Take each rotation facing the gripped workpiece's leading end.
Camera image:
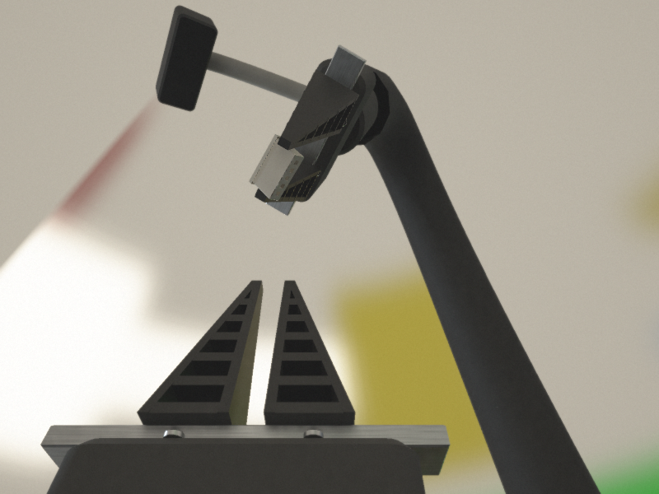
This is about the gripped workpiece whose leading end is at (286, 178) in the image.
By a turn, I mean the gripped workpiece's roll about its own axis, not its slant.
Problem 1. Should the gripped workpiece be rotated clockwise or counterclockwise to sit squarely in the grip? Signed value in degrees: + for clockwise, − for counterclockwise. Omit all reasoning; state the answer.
-10

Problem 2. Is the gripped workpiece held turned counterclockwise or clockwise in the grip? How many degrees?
10 degrees clockwise
